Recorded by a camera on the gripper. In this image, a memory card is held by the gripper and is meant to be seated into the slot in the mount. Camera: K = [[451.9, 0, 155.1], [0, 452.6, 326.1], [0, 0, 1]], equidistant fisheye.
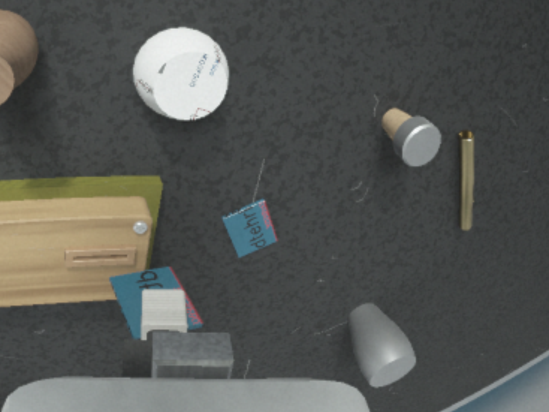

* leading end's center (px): (140, 273)
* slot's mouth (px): (100, 258)
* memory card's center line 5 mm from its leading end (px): (144, 281)
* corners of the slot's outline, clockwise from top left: (73, 257), (127, 254), (127, 259), (73, 261)
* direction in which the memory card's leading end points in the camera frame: [-0.32, -0.68, 0.66]
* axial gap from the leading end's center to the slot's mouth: 30 mm
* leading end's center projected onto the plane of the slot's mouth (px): (128, 224)
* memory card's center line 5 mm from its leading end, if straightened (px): (142, 282)
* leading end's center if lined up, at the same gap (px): (108, 308)
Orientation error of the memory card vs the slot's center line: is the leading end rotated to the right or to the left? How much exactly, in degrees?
8 degrees left
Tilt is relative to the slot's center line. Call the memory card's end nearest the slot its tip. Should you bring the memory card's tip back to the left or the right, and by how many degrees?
The right, 8°
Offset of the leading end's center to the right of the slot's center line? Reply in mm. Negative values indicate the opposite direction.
15
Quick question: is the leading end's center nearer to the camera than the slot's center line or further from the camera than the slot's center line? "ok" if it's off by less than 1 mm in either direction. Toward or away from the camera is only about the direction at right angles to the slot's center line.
nearer
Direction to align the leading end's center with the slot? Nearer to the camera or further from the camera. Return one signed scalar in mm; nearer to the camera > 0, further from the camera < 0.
-16
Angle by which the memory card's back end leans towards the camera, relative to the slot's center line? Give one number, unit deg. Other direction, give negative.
4
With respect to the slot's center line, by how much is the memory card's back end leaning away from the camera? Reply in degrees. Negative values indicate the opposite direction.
-4
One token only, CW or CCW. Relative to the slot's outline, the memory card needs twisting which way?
CW
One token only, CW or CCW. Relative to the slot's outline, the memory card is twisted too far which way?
CCW
